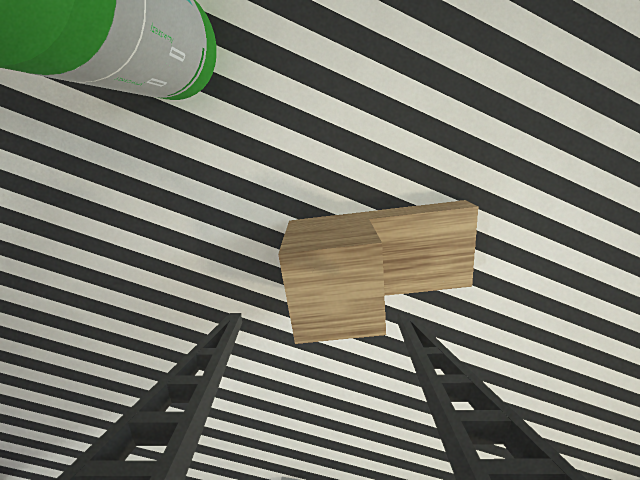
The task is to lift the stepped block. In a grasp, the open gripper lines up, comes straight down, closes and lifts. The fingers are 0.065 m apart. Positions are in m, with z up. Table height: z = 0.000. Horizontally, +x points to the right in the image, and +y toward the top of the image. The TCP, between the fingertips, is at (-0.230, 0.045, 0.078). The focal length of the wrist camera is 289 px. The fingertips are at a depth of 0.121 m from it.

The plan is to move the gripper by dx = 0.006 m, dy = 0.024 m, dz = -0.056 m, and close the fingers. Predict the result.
It slips out as the fingers close.

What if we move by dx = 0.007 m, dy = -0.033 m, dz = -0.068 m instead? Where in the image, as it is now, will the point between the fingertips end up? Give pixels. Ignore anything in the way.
(330, 297)

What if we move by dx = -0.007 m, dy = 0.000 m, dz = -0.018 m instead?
(303, 294)

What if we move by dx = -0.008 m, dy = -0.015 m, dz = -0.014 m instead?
(303, 325)

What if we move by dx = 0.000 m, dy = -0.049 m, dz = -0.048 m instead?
(319, 335)

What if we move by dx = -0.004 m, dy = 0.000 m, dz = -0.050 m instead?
(312, 264)

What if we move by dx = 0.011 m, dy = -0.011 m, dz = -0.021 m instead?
(341, 309)

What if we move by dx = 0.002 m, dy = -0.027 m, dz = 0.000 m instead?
(324, 366)

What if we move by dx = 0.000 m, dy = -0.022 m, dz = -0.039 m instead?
(319, 308)
